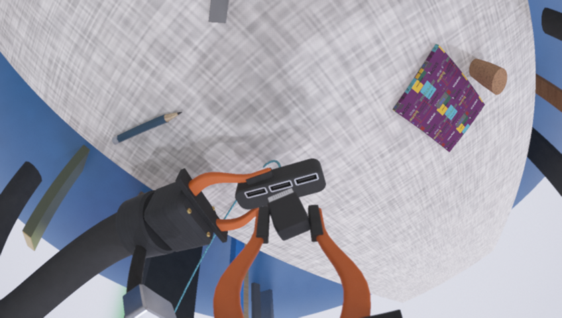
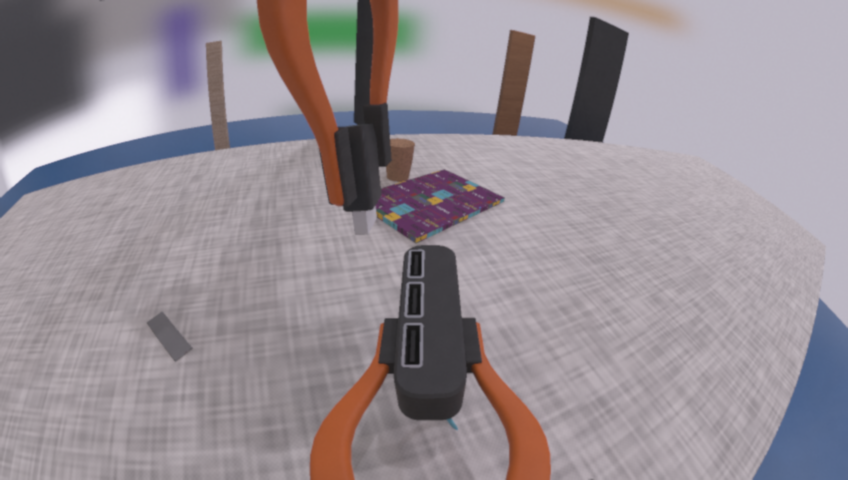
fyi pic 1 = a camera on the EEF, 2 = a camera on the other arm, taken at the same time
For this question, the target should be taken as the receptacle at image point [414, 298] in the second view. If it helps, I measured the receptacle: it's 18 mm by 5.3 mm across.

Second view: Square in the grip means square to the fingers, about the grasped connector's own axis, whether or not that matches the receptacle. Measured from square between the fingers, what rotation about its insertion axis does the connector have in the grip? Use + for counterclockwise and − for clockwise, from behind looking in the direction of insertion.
16.2°

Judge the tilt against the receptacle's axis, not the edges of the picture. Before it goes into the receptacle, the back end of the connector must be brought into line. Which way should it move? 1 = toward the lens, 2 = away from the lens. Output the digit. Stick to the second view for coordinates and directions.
1

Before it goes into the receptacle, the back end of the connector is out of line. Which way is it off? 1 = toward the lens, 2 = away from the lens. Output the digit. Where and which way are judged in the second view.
2

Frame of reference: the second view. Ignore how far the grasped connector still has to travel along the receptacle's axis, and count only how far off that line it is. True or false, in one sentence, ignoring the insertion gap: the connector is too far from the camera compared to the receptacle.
True, it is too far from the camera.

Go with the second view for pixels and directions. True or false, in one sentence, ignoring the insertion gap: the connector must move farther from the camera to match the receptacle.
False, it must not move farther from the camera.

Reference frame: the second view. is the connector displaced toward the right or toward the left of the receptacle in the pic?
toward the left
